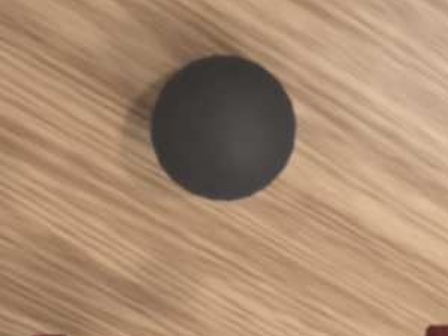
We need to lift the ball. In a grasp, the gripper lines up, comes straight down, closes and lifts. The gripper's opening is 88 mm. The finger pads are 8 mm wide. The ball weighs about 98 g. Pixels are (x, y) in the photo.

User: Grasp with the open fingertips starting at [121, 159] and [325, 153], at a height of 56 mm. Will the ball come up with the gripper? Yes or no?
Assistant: No
